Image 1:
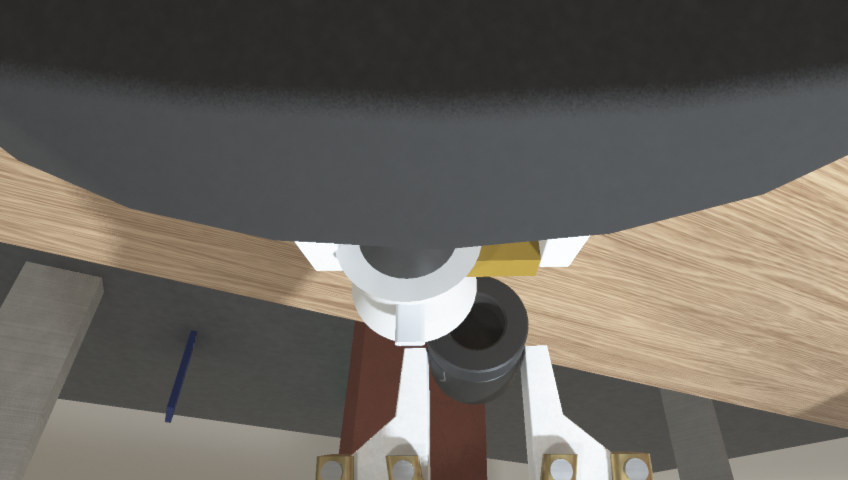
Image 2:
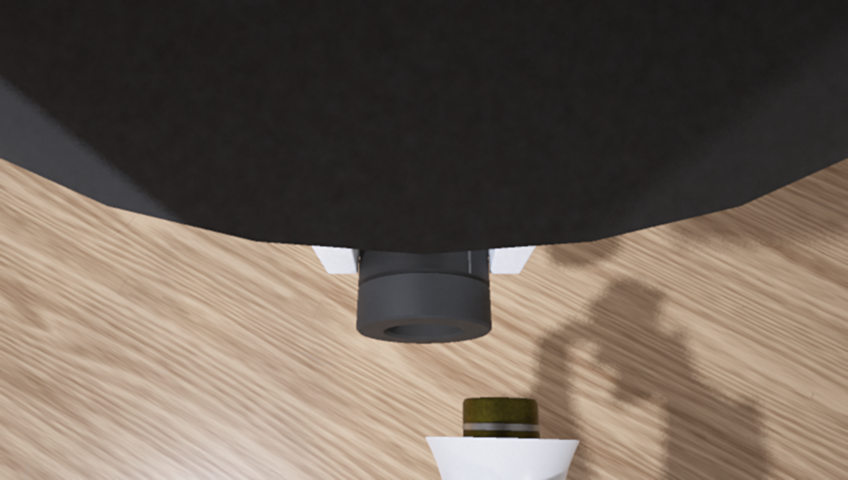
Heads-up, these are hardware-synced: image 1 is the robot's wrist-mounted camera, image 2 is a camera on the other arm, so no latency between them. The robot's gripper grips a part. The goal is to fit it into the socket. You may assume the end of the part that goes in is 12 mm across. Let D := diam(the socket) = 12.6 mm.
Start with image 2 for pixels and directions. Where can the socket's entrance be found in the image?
(424, 332)

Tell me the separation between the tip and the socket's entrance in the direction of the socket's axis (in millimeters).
10.7

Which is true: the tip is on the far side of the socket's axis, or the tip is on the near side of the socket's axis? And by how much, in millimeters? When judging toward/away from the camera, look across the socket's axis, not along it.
2.0 mm to the far side

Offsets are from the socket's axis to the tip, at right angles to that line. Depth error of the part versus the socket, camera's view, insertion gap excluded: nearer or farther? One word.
farther

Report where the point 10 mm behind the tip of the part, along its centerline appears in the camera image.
(501, 467)

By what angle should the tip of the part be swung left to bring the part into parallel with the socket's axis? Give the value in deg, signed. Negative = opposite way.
+1

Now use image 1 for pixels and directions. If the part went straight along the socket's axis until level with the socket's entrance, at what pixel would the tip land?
(419, 317)

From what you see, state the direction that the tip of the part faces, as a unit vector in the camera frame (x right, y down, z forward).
[0.04, 0.52, 0.85]

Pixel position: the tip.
(415, 296)

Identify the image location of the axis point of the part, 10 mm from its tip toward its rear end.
(412, 273)

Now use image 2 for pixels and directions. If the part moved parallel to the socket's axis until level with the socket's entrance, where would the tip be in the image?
(496, 333)

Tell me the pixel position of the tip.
(499, 399)

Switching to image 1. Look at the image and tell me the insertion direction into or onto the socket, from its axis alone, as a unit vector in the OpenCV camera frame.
[0.06, 0.52, 0.85]

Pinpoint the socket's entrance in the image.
(475, 320)

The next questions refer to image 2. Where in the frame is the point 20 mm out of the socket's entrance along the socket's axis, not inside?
(424, 462)

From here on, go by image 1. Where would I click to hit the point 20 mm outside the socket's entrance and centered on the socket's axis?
(478, 278)

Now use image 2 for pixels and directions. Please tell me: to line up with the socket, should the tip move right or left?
left
